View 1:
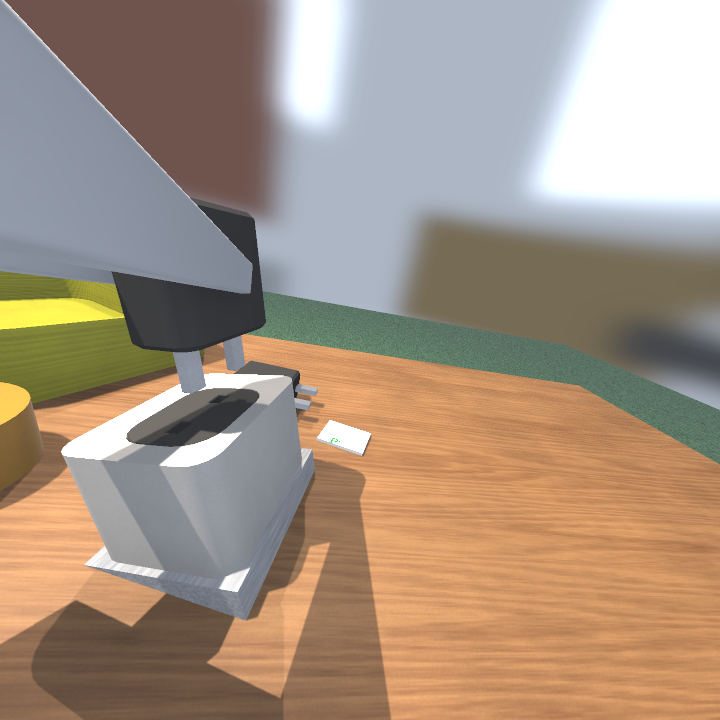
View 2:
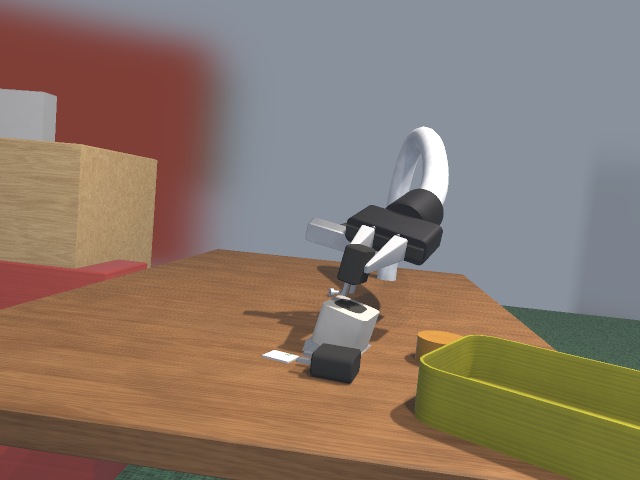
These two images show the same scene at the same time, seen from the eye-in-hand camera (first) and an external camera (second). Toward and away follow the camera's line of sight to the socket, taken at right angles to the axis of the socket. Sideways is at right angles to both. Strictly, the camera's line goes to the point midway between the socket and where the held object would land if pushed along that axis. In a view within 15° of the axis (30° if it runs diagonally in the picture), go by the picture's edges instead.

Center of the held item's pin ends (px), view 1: (217, 378)
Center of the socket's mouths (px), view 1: (201, 411)
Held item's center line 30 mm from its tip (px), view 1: (202, 297)
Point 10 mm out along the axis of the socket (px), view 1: (195, 387)
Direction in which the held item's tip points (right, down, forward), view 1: [0.00, 0.94, 0.34]
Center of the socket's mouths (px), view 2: (350, 305)
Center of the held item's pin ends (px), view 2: (347, 294)
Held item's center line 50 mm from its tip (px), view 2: (359, 253)
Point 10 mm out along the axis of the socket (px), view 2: (353, 297)
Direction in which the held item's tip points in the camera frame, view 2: [-0.27, 0.95, 0.14]
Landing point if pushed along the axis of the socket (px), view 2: (344, 304)
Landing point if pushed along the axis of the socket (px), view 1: (224, 407)
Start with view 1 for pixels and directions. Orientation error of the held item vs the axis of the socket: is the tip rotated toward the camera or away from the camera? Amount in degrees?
Away, 1°
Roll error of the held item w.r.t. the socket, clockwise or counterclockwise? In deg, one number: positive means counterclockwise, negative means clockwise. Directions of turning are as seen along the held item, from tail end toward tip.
-5
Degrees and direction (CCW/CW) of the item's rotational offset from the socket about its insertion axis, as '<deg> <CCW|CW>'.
5 CW
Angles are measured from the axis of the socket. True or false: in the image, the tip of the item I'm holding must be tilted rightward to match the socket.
True
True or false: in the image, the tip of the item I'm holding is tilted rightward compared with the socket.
False
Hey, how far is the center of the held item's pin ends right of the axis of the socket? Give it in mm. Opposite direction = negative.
8.0
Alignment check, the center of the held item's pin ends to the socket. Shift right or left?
Left
